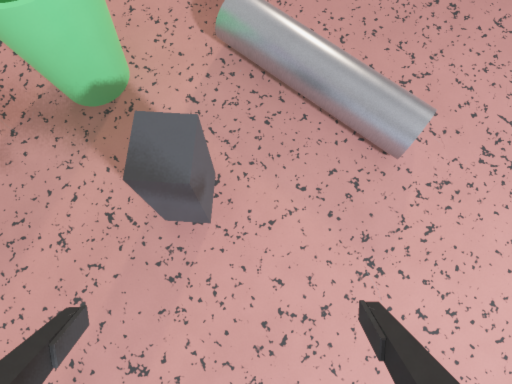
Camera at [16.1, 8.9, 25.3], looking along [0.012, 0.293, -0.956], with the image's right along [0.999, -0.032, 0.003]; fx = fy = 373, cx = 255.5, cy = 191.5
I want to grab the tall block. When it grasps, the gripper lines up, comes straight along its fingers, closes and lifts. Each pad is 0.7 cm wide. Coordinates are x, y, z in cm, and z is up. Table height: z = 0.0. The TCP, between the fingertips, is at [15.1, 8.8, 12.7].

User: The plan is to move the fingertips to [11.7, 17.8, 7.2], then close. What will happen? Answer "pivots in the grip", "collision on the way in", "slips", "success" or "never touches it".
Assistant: success

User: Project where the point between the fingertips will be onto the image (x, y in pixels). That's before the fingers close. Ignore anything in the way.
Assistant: [167, 136]

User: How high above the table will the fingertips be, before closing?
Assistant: 7.2 cm

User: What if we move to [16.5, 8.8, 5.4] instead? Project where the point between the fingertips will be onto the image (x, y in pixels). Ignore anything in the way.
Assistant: [263, 309]

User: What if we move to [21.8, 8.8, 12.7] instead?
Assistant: [430, 305]

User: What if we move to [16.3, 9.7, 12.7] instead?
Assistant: [260, 282]

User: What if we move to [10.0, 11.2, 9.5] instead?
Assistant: [109, 254]
